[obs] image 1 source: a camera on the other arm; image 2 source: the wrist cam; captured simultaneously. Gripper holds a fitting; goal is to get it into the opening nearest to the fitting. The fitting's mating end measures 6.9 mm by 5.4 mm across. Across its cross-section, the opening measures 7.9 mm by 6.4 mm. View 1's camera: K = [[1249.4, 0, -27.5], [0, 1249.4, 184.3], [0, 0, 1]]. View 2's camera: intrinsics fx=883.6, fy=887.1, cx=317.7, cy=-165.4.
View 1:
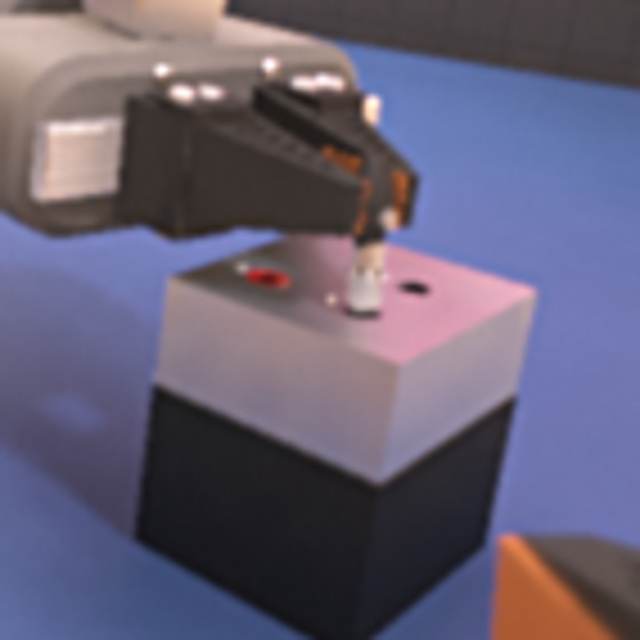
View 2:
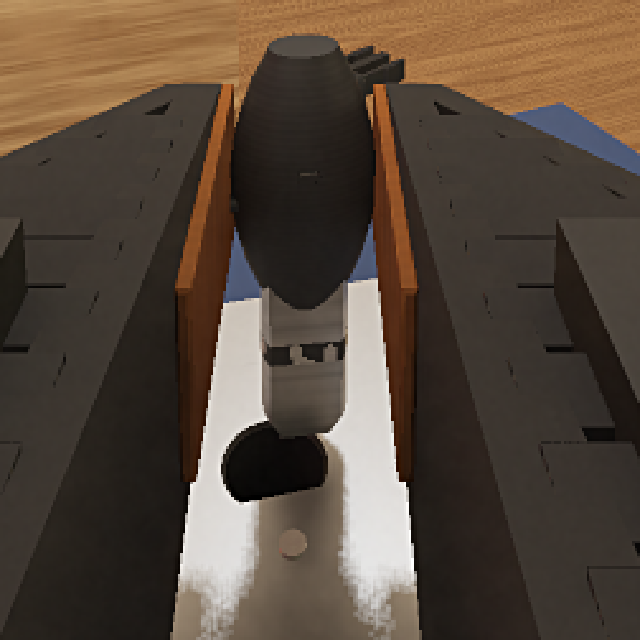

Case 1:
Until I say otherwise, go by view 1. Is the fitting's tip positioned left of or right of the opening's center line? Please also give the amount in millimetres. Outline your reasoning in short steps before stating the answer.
Bottom at [362, 308], opening at [360, 311]
Gap along the axis ≈ 1.9 mm
Pushed straight in, it lands at [361, 316]
Its miss has a component of 1.3 px right
Scale that way ≈ 4.83 px/mm
Offset = 1.3 / 4.83 = 0.3 mm
Answer: right, 0.3 mm

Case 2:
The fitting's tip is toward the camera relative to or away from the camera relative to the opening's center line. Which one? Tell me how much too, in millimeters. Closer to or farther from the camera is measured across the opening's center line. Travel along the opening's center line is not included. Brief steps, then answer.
View 1: bottom at [362, 308], opening at [360, 311]
View 2: bottom at [304, 420], opening at [274, 463]
Let g be the gap along the axis, d the offset away from view 1's camera, and s the offset to the right in view 1
s ≈ 0.3 mm
In view 1 it looks 0.6 mm out along the axis: 0.94 g + 0.35 d = 0.6
In view 2 it looks 2.5 mm across the axis (right is positive): -0.81 d - 0.58 s = 2.5
Solving: g = 1.9 mm, d = -3.3 mm
Answer: toward, 3.3 mm

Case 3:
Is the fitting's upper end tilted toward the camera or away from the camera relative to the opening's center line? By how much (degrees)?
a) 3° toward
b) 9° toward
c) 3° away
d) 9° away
c

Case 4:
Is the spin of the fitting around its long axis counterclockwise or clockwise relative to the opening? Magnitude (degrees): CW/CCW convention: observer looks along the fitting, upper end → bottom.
clockwise, 7°
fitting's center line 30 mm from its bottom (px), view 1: [374, 172]
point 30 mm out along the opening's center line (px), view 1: [382, 180]
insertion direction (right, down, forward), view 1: [-0.07, 0.95, 0.29]
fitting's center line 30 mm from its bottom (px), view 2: [303, 95]
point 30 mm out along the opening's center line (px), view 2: [271, 114]
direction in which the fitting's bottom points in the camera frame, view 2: [0.00, 0.96, 0.26]
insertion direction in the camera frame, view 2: [0.00, 0.98, 0.17]
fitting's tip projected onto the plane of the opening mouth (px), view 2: [304, 440]

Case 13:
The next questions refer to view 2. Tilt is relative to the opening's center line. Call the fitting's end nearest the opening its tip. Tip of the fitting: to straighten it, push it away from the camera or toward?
Toward

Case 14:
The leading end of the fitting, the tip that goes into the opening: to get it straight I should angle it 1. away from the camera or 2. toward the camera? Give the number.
2
